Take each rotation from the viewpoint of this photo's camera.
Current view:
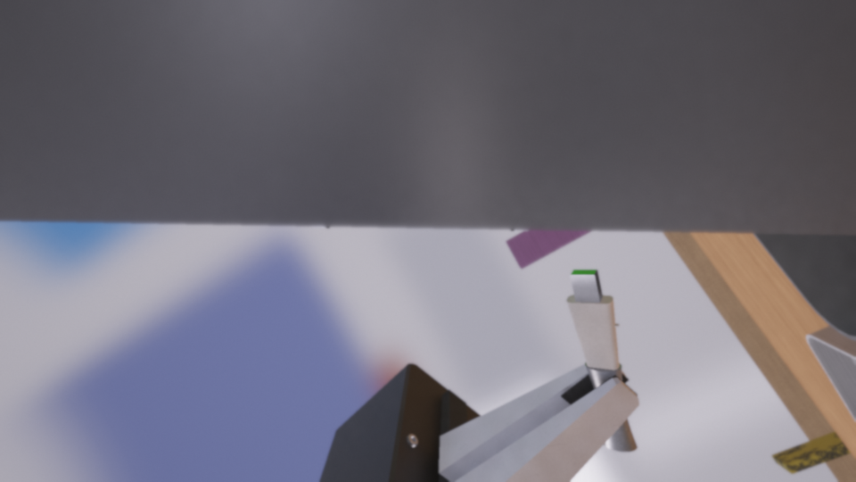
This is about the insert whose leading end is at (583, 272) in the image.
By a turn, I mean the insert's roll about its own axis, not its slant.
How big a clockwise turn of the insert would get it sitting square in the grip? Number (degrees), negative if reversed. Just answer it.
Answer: -30
